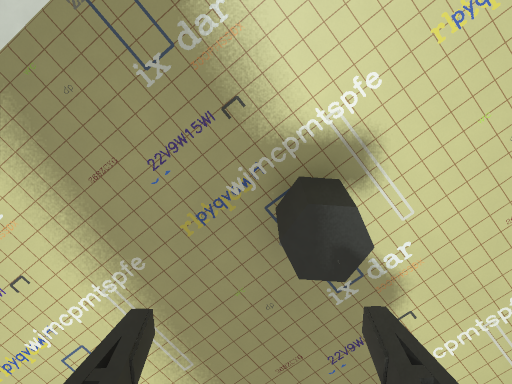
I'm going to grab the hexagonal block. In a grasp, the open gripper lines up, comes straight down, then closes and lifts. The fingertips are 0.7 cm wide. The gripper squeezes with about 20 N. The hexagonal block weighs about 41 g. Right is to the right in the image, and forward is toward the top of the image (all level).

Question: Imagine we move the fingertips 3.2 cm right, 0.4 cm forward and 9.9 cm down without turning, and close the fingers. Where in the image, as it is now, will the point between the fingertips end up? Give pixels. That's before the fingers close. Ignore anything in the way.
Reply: (327, 179)

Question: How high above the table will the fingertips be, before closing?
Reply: 2.8 cm

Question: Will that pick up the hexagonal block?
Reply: No.

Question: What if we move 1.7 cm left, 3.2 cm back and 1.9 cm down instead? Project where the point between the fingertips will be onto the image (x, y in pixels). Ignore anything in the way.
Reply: (201, 374)

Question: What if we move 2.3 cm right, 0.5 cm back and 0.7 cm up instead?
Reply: (362, 358)

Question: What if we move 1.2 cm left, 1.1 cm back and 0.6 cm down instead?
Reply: (209, 341)

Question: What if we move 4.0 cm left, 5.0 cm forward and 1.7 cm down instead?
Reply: (83, 91)

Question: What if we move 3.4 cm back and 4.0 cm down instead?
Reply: (257, 334)

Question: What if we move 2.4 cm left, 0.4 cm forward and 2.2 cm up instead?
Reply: (125, 374)
